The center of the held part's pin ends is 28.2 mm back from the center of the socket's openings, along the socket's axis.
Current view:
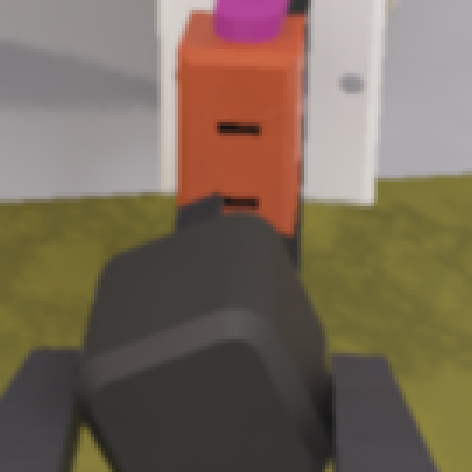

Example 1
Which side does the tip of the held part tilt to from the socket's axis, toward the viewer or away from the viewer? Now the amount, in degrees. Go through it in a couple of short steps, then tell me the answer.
If it were straight, the held part would be seen about 29° from end-on
It's seen about 28° from end-on
Its rear end leans 29 - 28 = 1° toward the viewer, so its tip points away from the viewer
Answer: away, 1°
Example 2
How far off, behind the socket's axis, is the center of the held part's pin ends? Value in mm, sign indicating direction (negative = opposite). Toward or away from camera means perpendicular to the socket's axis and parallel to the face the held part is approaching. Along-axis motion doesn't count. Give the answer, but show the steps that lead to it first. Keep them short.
Tip at (219, 240), socket at (237, 166)
Gap along the axis ≈ 28.2 mm
Pushed straight in, it lands at (238, 154)
Its miss has a component of 11.6 px toward the viewer
Scale that way ≈ 5.79 px/mm
Offset = 11.6 / 5.79 = 2.0 mm
Answer: -2.0
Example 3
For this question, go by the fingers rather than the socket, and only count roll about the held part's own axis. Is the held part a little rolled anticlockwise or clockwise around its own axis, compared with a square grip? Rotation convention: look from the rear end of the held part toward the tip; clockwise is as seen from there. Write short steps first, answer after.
Across its tip, its midline runs from (198, 248) to (240, 232)
Square in the fingers, that would run from (196, 240) to (242, 241)
So it's rolled about 24° anticlockwise
Answer: anticlockwise
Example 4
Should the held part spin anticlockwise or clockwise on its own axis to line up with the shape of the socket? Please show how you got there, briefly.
Across its tip, its midline runs from (198, 248) to (240, 232)
Matched to the socket, that would run from (196, 240) to (242, 241)
So it's rolled about 24° anticlockwise
Answer: clockwise
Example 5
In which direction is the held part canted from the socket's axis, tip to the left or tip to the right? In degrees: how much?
left, 3°
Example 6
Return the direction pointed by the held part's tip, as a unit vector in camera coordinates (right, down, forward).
[-0.02, -0.36, 0.93]
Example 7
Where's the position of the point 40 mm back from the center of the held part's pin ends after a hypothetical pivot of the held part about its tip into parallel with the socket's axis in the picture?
(182, 411)
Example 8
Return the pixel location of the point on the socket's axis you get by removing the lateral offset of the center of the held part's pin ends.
(218, 253)
